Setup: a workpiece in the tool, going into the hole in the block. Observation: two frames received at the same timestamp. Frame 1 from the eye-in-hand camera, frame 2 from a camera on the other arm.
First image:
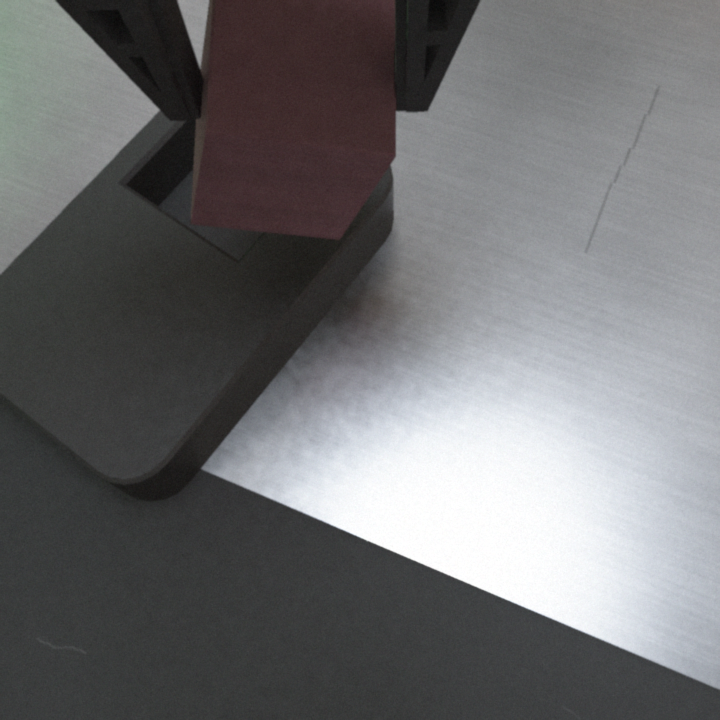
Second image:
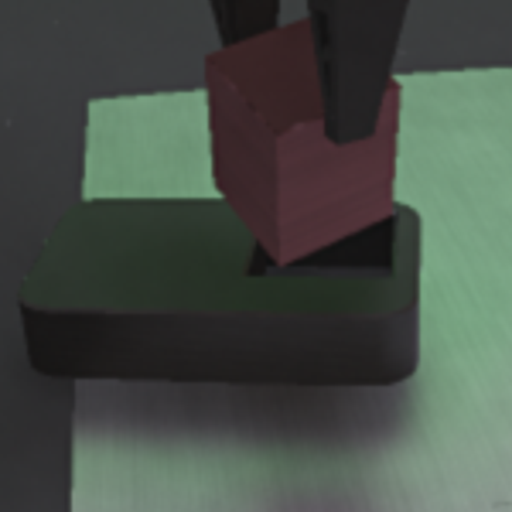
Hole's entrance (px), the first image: (227, 166)
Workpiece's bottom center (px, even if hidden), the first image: (268, 163)
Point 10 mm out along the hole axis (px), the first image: (218, 139)
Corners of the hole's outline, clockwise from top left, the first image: (219, 82), (331, 150), (237, 258), (124, 182)
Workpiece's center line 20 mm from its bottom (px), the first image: (286, 113)
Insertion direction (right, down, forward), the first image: [0.04, 0.36, 0.93]
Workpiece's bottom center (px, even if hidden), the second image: (301, 200)
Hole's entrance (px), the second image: (323, 240)
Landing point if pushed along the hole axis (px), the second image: (304, 277)
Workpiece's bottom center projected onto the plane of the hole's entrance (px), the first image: (282, 215)

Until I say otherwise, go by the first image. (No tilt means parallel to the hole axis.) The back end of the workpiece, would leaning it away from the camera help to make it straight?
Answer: Yes

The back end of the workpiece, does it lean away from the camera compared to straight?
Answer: No

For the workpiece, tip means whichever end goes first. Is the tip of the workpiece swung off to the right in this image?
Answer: No.

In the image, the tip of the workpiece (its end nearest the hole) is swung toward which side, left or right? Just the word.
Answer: left

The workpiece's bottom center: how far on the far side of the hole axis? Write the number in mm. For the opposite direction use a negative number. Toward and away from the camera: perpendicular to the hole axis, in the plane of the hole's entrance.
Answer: -16

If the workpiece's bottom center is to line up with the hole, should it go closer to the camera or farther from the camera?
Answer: Farther

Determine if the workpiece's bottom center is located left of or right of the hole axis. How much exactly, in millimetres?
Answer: 8 mm right

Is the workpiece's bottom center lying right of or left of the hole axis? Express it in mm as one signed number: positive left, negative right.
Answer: -8

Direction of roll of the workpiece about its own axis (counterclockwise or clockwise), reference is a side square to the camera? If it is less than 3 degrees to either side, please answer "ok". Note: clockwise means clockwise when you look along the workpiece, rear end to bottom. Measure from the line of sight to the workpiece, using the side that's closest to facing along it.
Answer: Counterclockwise
